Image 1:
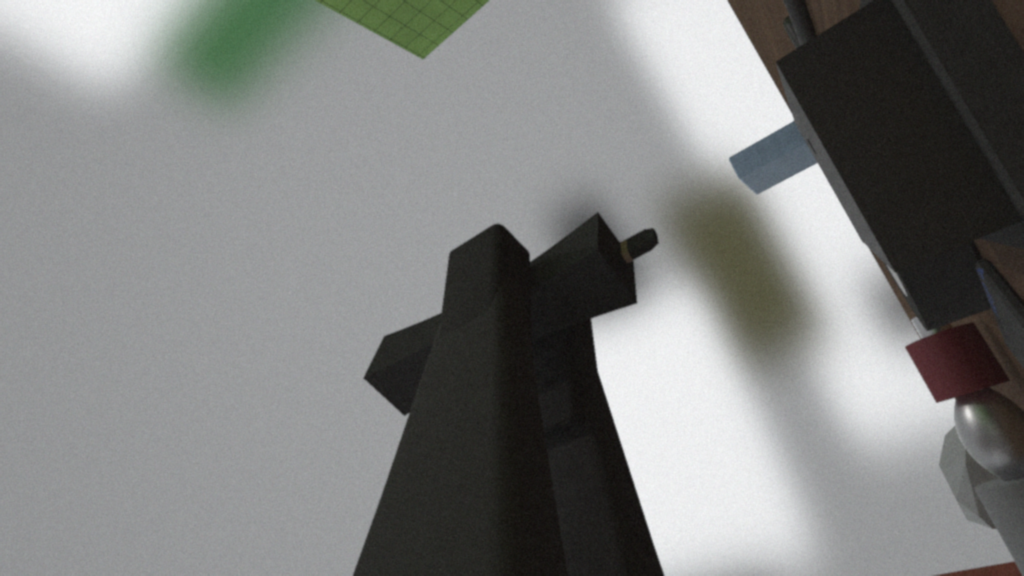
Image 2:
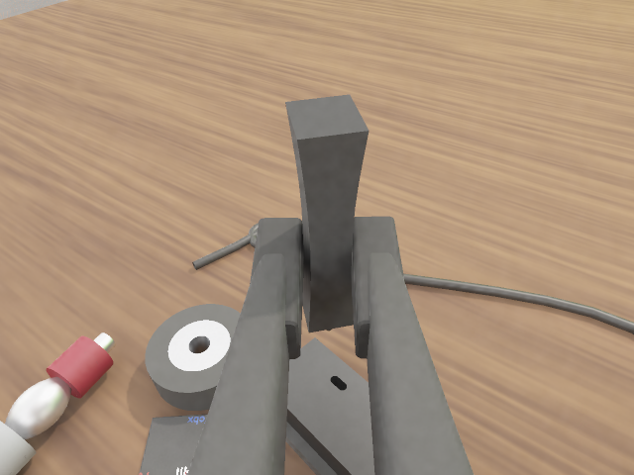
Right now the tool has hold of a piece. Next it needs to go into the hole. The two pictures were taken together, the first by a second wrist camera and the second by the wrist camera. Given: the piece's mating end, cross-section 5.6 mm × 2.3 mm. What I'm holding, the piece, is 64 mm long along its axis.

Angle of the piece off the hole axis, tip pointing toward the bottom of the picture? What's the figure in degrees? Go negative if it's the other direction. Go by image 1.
0

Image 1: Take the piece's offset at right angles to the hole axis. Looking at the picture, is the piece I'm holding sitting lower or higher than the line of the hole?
lower

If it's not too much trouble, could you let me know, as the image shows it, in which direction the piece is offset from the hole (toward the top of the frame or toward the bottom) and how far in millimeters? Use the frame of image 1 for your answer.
Toward the bottom of the frame, 1 mm

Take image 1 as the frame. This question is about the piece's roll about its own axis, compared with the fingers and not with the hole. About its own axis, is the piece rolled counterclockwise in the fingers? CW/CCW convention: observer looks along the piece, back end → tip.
yes

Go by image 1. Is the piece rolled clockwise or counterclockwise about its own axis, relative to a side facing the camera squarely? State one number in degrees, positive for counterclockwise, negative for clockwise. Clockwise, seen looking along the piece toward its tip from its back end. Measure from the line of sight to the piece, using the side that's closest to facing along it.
-28

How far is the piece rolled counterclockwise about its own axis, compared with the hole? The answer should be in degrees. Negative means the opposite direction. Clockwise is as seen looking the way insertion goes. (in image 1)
-32

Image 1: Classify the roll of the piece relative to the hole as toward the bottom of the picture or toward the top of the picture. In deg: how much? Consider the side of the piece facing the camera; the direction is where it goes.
down, 32 deg

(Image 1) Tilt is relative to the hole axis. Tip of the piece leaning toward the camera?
No

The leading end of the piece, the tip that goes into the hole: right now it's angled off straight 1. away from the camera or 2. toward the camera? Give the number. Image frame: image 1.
1

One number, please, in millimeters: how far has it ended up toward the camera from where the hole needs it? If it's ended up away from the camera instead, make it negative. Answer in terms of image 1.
-3 mm

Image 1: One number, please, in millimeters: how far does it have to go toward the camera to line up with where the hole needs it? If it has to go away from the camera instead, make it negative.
+3 mm
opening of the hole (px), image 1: (811, 146)
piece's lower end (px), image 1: (655, 235)
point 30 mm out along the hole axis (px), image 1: (632, 243)
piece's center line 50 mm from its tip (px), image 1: (440, 350)
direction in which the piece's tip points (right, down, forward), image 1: [0.79, -0.44, -0.42]
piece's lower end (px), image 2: (327, 324)
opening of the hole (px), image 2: (338, 383)
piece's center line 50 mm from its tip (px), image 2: (325, 176)
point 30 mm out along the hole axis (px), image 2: (335, 321)
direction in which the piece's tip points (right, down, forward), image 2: [0.02, 0.72, 0.69]
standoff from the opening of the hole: 27 mm
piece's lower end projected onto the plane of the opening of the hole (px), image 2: (331, 378)
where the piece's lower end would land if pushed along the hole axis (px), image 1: (813, 151)

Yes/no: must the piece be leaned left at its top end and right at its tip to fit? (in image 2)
yes
